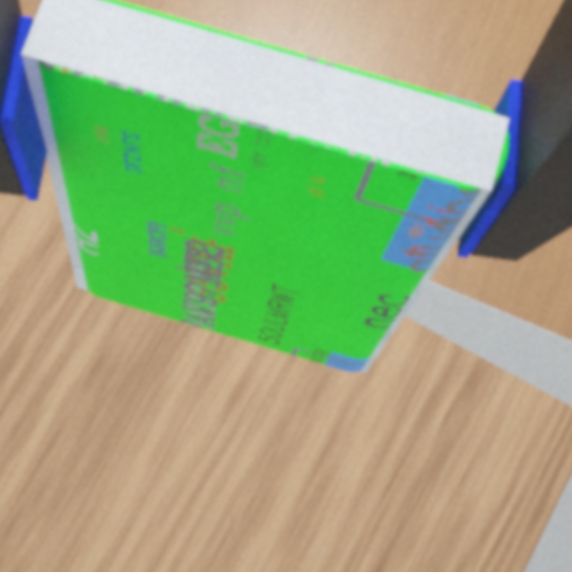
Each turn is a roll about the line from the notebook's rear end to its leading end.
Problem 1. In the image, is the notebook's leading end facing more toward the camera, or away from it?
Away

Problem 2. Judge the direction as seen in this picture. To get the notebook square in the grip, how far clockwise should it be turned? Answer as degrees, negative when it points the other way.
-9

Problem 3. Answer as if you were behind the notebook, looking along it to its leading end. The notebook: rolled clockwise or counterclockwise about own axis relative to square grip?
Clockwise

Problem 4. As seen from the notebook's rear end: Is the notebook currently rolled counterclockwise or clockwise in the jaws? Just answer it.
Clockwise
